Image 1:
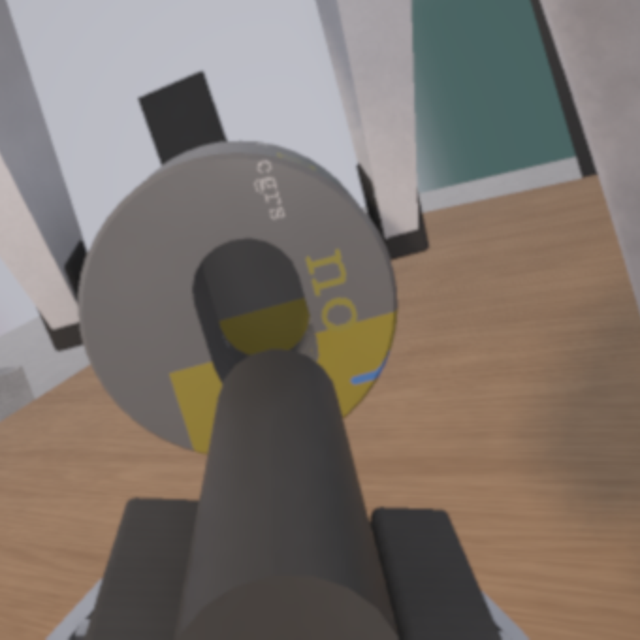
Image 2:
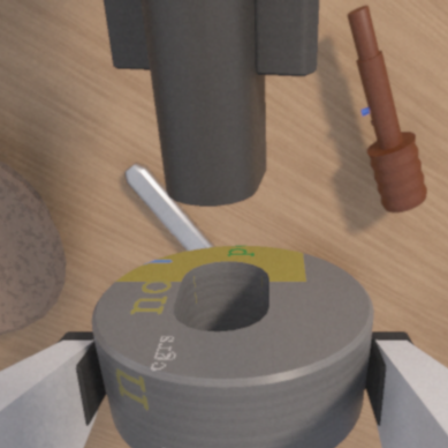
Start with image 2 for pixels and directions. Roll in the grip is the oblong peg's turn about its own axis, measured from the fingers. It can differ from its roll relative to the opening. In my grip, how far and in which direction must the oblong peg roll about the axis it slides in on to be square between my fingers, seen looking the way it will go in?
11° clockwise
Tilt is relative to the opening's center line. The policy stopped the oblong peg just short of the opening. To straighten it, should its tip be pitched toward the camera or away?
Its tip should be pitched toward the camera.
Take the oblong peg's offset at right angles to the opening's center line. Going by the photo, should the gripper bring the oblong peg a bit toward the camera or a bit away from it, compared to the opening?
A bit toward the camera, 12.9 mm.
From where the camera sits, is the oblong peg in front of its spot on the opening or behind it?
behind
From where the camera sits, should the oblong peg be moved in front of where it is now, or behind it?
in front
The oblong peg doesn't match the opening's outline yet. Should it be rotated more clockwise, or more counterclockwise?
It should be rotated more counterclockwise.
